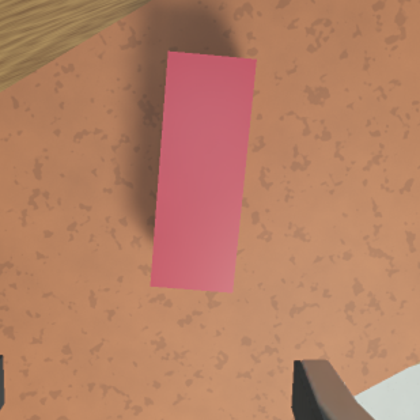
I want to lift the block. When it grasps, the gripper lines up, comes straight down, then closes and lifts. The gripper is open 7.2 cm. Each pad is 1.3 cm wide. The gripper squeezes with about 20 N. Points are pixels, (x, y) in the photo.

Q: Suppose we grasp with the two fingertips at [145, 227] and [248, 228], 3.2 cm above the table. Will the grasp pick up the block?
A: Yes.
